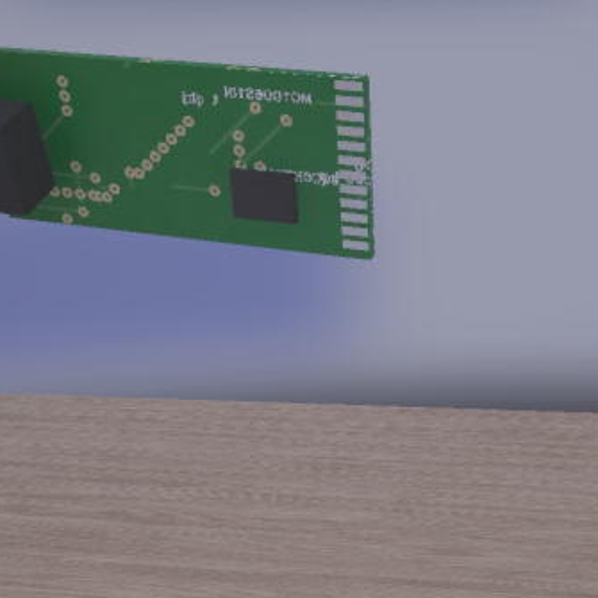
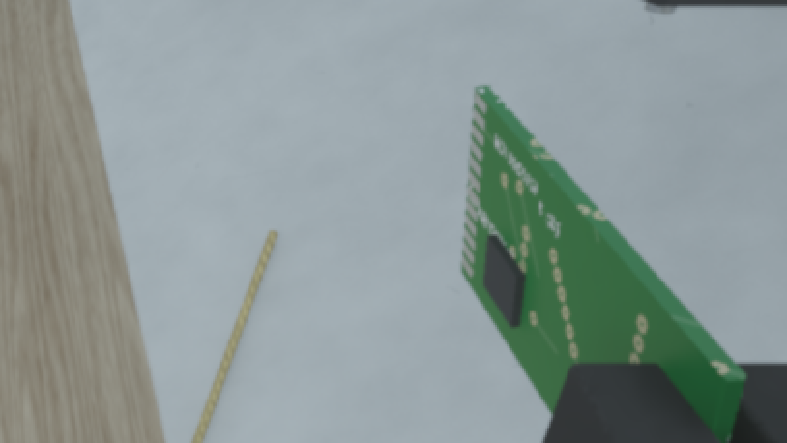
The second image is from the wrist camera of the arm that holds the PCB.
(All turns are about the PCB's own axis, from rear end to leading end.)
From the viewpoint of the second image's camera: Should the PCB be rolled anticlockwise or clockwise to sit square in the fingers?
clockwise

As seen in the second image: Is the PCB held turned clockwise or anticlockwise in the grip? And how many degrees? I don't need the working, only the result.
anticlockwise, 10.3 deg

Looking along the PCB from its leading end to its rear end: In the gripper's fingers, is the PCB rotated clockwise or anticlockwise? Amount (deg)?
clockwise, 10.3 deg

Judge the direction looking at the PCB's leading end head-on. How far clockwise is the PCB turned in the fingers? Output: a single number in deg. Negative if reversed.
+10.3
